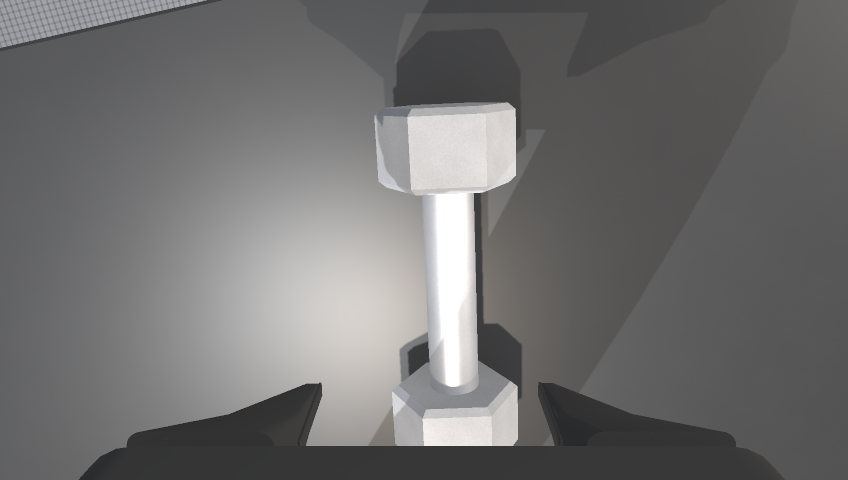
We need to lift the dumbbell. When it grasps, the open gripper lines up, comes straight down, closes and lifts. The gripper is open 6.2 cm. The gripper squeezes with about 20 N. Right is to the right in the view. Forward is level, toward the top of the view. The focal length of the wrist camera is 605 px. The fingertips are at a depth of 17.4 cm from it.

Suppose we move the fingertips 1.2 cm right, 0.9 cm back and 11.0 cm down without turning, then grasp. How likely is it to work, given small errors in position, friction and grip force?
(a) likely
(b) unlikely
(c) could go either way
b

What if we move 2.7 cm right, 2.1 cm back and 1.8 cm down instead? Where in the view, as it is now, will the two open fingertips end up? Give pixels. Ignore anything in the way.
(418, 420) and (610, 420)

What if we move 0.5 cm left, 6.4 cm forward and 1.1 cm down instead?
(302, 162) and (525, 161)

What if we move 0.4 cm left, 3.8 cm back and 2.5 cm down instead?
(326, 455) and (507, 455)

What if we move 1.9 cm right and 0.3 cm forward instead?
(386, 378) and (603, 378)

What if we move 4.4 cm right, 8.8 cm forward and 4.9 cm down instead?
(470, 75) and (658, 74)

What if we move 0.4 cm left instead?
(306, 388) and (522, 388)

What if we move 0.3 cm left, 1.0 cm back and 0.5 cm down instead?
(316, 409) and (523, 409)

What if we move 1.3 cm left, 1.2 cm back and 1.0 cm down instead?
(287, 409) and (489, 409)
